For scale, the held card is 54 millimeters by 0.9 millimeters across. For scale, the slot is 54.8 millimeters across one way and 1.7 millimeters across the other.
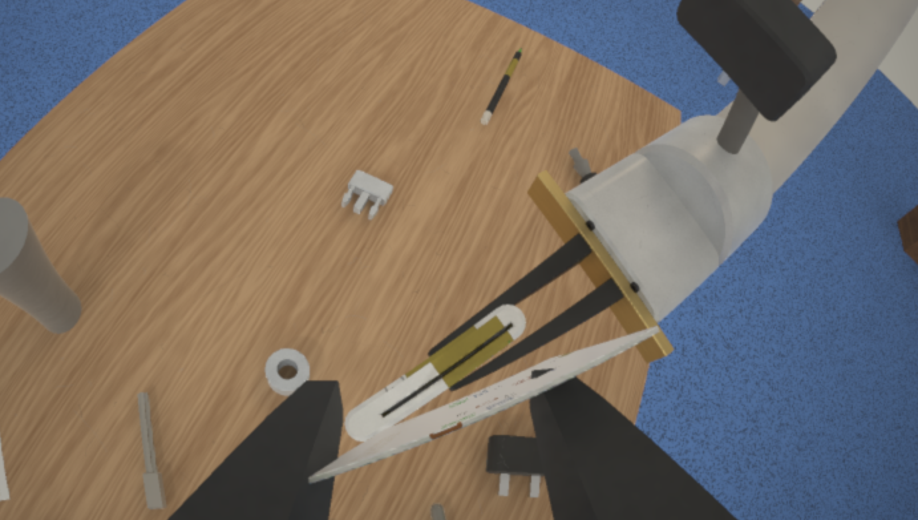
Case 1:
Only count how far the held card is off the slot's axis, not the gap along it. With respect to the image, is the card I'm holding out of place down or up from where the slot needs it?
down
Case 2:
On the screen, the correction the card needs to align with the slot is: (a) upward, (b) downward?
(a) upward
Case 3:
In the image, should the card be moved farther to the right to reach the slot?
No
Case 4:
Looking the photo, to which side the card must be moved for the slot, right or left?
Left
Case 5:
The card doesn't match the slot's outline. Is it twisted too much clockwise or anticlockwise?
clockwise
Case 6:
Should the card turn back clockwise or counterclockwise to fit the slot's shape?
counterclockwise
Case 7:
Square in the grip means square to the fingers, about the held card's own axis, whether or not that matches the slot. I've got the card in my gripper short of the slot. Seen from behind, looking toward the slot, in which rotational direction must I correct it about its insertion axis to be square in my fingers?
Clockwise
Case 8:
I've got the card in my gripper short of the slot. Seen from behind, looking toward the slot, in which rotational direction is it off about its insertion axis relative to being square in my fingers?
Counter-clockwise
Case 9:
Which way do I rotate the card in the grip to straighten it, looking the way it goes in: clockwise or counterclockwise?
clockwise
